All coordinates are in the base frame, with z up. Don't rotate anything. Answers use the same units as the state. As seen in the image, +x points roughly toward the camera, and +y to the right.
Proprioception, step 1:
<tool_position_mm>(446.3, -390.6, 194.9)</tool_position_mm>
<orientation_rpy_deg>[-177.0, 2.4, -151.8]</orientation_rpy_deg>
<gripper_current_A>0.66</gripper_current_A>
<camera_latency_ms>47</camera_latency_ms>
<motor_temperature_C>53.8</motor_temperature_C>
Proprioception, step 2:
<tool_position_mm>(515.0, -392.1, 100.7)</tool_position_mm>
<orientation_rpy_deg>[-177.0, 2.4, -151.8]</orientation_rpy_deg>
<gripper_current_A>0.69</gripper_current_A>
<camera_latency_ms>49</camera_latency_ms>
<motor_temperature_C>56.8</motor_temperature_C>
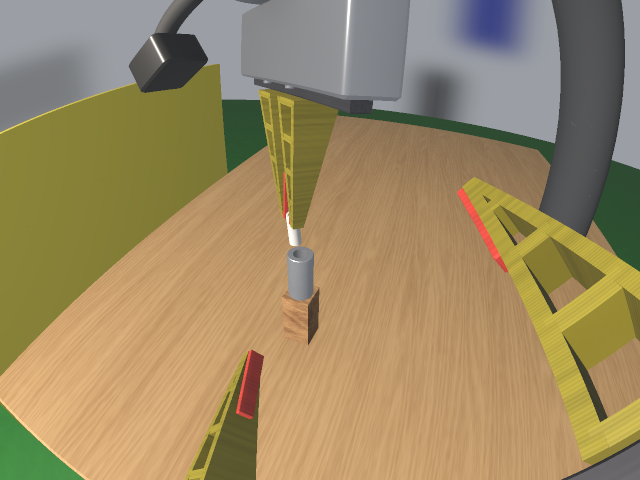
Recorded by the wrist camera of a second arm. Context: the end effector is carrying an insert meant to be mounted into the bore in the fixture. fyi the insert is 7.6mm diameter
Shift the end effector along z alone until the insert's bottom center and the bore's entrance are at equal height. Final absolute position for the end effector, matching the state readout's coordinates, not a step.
(515.0, -392.1, 92.1)

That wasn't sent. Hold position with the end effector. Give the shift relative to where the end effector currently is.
(0.0, 0.0, 0.0)

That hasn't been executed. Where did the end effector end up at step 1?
(446.3, -390.6, 194.9)
